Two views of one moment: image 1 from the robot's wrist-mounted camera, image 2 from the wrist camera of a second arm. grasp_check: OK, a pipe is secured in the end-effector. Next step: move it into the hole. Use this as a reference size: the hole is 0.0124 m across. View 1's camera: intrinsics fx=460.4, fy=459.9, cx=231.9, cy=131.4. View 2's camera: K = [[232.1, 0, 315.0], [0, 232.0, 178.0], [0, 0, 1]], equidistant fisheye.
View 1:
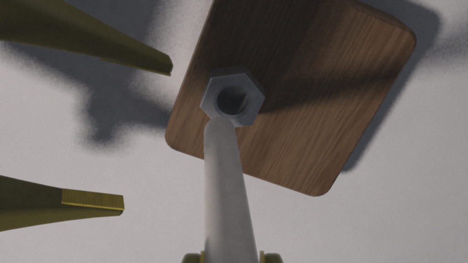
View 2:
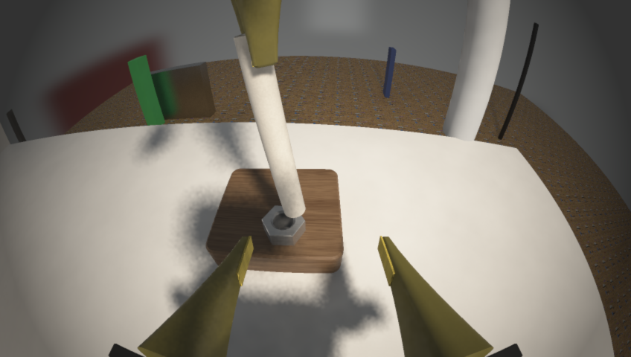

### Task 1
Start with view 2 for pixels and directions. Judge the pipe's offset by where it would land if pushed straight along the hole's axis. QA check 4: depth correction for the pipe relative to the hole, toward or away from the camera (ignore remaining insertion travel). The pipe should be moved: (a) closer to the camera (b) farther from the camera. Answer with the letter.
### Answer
b

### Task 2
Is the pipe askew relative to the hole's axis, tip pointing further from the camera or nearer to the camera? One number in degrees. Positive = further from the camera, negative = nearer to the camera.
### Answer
-2.1

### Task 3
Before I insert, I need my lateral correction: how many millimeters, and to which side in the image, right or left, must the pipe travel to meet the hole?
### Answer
7 mm, left

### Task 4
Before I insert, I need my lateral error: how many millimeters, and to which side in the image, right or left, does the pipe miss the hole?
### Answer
7 mm, right

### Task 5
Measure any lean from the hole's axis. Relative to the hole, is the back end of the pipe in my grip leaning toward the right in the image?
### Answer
No
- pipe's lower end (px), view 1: [219, 131]
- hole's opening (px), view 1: [232, 102]
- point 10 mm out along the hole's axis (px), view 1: [232, 113]
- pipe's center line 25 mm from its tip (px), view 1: [222, 158]
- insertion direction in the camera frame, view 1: [0.00, -0.47, 0.88]
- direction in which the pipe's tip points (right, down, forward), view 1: [-0.06, -0.36, 0.93]
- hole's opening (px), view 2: [283, 219]
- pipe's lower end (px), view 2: [294, 209]
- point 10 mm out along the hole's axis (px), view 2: [281, 208]
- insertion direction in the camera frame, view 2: [-0.01, 0.74, 0.67]
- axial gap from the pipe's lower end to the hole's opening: 12 mm
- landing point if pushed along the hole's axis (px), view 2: [295, 222]
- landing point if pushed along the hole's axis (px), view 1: [220, 117]

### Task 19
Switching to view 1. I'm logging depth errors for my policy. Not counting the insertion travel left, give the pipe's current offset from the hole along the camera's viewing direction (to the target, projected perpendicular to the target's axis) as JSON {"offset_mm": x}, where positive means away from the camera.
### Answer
{"offset_mm": 7}

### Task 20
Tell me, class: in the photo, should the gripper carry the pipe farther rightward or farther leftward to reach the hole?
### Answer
It should carry it farther rightward.

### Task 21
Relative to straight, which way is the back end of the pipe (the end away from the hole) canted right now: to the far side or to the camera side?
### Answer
Camera side
